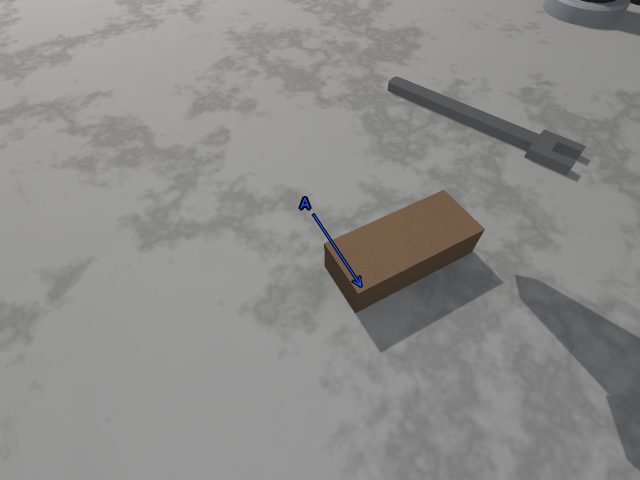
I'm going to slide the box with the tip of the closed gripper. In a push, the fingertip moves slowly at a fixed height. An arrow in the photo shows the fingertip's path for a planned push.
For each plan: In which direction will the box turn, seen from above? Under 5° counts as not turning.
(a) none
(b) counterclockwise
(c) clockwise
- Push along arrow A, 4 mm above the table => b
